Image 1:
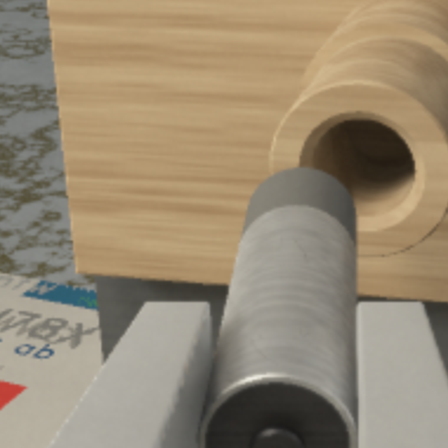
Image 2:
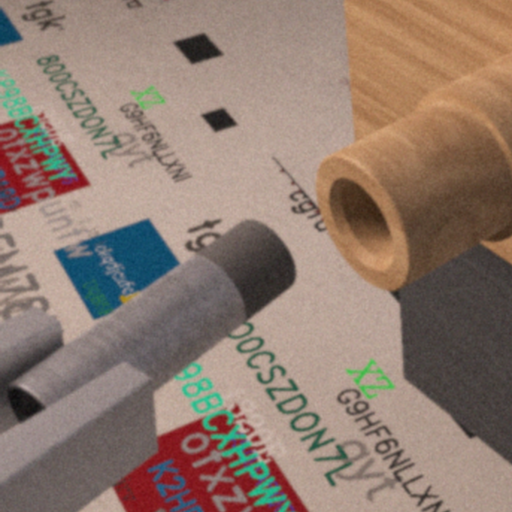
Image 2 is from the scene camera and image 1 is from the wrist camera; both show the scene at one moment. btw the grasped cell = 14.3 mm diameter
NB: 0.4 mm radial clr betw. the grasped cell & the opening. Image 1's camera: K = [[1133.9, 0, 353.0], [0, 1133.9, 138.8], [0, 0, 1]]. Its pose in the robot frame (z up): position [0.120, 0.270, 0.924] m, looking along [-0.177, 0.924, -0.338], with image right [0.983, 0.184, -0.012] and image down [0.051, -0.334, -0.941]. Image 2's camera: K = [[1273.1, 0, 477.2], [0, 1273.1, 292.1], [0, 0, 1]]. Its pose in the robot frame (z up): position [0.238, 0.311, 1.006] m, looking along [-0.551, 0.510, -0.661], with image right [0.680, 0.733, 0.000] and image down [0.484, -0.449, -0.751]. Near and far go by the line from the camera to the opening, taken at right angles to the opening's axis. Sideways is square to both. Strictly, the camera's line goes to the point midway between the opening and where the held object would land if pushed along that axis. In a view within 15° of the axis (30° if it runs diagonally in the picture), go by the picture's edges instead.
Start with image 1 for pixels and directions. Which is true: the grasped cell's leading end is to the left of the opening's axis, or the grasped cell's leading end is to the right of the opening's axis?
left
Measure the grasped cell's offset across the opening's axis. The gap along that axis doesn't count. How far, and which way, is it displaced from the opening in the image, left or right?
4 mm left
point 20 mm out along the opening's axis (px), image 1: [333, 229]
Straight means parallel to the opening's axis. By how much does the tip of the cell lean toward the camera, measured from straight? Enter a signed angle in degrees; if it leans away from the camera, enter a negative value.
-4.8°
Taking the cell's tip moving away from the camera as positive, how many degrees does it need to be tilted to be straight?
-4.8°
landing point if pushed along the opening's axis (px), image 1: [328, 170]
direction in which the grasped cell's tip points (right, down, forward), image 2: [0.60, -0.53, 0.60]
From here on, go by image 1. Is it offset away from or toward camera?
Away
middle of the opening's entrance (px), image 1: [361, 172]
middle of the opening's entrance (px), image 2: [360, 224]
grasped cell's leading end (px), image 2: [267, 253]
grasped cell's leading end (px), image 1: [301, 217]
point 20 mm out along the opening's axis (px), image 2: [269, 274]
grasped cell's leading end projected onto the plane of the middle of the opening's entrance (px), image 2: [344, 212]
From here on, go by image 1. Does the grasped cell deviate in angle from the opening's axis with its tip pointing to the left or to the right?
left
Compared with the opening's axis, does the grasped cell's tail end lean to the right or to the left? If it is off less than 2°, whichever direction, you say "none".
right
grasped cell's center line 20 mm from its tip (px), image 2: [183, 315]
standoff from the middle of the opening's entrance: 17 mm
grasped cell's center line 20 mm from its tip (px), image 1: [294, 289]
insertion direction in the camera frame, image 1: [0.18, -0.33, 0.92]
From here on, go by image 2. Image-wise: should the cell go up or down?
Down
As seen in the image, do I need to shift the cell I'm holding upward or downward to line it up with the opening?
downward
